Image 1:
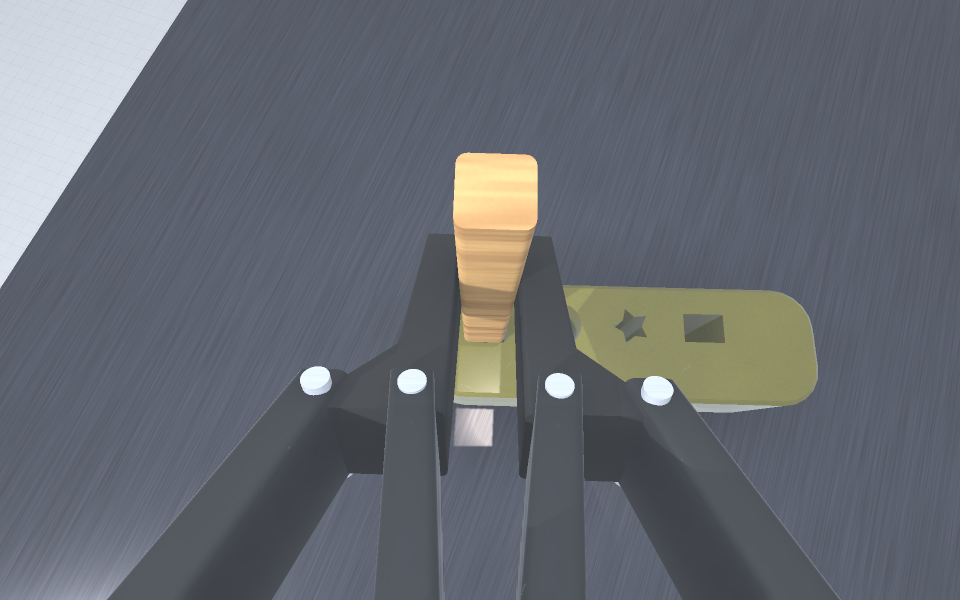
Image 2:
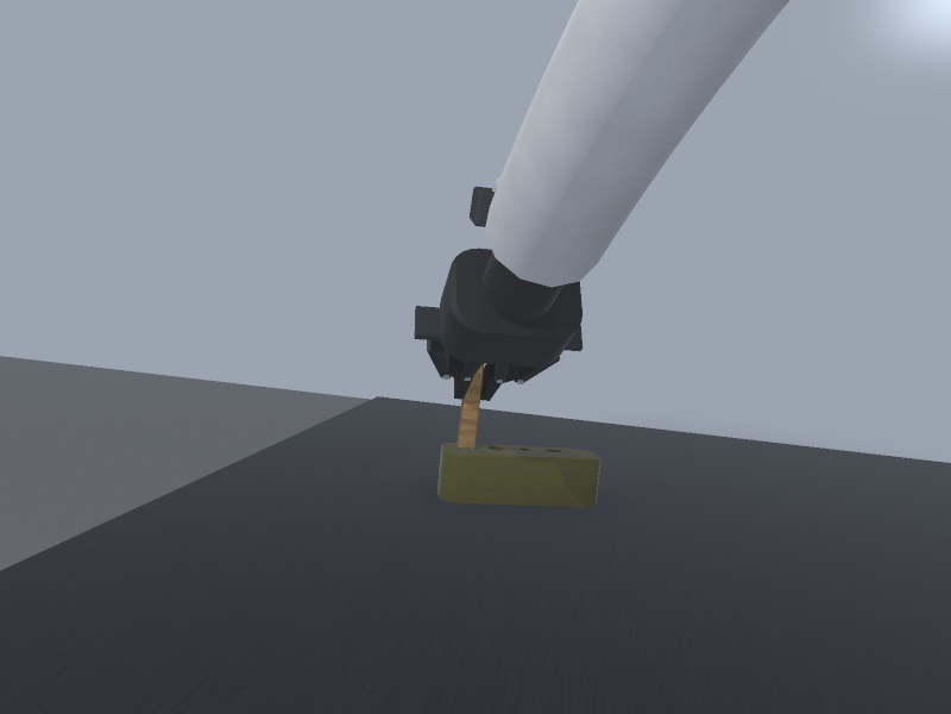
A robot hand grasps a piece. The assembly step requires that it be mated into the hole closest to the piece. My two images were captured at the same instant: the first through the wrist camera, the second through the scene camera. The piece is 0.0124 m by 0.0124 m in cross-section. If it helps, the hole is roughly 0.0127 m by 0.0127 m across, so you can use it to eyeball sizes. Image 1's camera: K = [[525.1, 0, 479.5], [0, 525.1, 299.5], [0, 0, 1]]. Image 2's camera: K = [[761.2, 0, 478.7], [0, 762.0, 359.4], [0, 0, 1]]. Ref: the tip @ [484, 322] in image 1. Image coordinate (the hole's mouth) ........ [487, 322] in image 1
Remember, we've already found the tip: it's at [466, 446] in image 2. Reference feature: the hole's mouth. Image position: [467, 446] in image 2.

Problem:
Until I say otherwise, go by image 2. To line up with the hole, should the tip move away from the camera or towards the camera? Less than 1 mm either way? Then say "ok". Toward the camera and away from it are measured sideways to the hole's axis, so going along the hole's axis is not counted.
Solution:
ok

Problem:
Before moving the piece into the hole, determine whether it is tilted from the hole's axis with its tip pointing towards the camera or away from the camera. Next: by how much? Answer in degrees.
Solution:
0°

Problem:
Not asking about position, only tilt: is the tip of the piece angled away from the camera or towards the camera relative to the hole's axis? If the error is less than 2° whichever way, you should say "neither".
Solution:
neither

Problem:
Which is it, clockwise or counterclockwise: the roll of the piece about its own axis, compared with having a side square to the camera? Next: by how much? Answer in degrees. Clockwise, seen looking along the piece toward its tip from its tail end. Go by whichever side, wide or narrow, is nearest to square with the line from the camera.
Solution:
Can't tell exactly from this view: probably between 1° clockwise and 33° counterclockwise. A closer look or another angle would help.

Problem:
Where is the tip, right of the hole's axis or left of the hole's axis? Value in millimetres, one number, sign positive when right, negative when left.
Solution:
-0.9

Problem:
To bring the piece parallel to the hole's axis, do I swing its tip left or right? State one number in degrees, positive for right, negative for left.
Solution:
+1

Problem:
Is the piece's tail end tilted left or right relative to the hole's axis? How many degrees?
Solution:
right, 1°
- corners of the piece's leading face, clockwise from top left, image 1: [465, 302], [504, 303], [504, 342], [463, 341]
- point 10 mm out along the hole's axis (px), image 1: [487, 314]
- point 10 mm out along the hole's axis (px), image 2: [468, 433]
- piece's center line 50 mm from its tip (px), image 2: [473, 380]
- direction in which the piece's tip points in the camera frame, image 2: [-0.11, 0.99, 0.10]
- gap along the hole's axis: 0.3 mm
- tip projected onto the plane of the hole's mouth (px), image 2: [466, 446]
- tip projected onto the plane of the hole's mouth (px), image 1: [484, 322]
